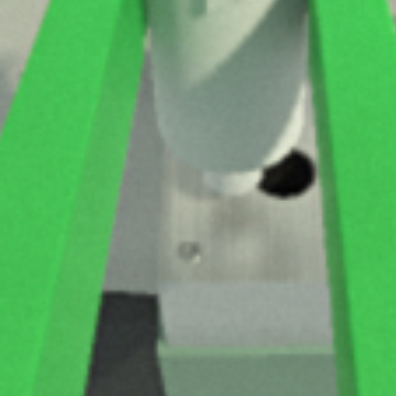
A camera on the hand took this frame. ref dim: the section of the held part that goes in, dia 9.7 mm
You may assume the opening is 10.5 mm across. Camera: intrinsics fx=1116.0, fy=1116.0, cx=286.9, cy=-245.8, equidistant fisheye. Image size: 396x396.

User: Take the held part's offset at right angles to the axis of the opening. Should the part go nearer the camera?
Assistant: No
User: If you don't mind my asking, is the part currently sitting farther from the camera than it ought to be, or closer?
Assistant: closer
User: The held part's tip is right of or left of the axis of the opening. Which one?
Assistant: Left
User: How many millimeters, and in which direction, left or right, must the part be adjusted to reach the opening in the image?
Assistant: 8.8 mm, right
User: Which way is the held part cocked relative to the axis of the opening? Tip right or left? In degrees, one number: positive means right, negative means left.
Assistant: -1
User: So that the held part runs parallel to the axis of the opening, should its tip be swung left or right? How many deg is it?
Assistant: Right, 1 deg
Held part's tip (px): (232, 173)
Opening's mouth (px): (284, 172)
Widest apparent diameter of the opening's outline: 60 px
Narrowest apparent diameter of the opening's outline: 47 px
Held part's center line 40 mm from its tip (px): (227, 9)
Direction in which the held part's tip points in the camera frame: [-0.02, 0.84, 0.54]
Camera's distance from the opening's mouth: 19.9 cm
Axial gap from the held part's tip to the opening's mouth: 7.1 mm
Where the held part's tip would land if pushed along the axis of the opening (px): (233, 196)
